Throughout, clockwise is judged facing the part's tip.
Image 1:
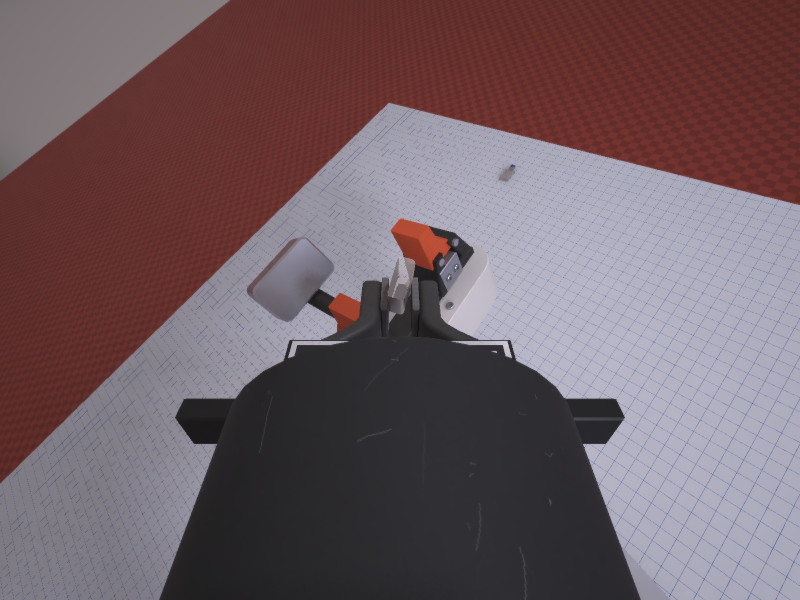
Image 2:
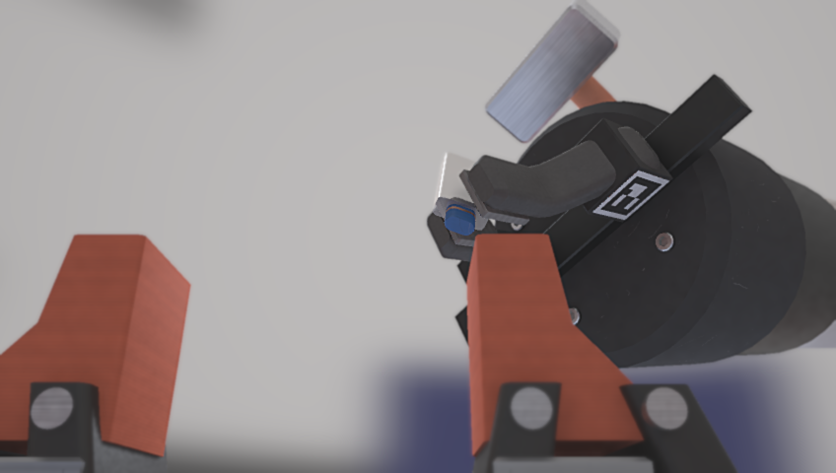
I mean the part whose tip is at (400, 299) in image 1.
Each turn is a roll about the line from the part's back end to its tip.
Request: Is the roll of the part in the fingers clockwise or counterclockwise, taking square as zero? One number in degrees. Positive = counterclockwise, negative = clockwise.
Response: 16
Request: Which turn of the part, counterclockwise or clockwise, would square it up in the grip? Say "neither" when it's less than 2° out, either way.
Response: clockwise
